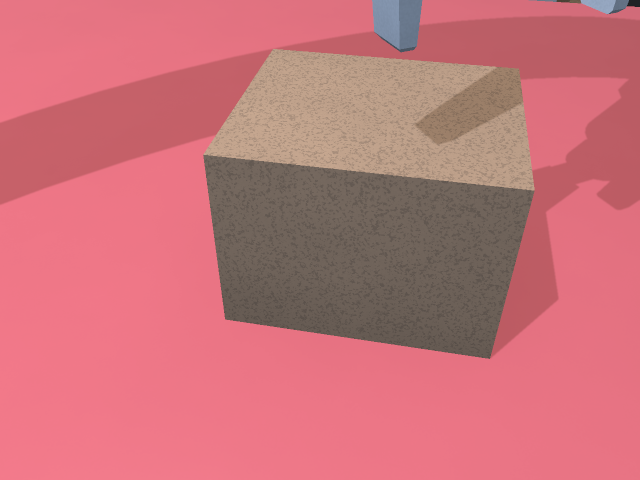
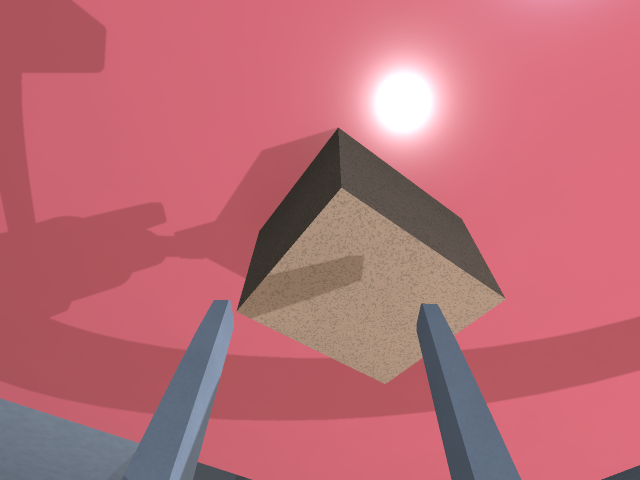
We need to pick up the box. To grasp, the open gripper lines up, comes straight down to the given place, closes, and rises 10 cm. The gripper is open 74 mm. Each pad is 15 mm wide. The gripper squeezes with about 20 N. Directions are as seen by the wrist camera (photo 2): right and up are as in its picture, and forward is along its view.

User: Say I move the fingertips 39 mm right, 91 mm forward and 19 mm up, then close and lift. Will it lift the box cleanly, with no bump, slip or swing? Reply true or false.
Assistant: false

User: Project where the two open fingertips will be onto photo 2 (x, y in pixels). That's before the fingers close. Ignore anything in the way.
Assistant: (325, 254) and (441, 256)

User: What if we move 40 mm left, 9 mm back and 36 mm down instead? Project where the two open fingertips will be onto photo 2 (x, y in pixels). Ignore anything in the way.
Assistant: (119, 411) and (316, 415)

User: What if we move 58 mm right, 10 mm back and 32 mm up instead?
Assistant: (381, 229) and (582, 232)
